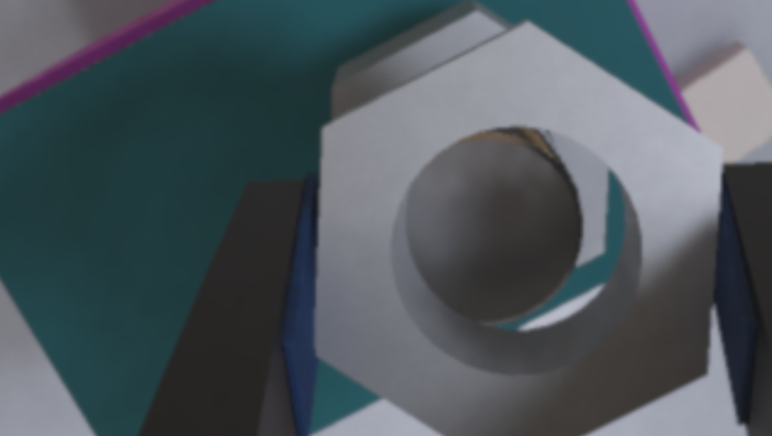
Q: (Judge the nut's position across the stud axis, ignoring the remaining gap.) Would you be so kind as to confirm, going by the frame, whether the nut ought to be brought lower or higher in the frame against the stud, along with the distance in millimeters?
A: Lower, 2.9 mm
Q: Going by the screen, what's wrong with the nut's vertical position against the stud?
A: It's high
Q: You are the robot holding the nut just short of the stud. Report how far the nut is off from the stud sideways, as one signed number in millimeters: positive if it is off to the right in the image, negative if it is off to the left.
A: +3.0 mm
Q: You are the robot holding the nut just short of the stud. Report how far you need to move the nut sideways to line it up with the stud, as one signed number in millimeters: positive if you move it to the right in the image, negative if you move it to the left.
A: -3.0 mm
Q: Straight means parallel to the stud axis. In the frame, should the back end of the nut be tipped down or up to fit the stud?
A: down
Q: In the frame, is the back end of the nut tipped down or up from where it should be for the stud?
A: up
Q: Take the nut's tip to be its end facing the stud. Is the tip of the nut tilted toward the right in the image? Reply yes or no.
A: yes
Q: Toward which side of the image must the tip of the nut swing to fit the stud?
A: Left
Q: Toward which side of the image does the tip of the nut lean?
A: Right
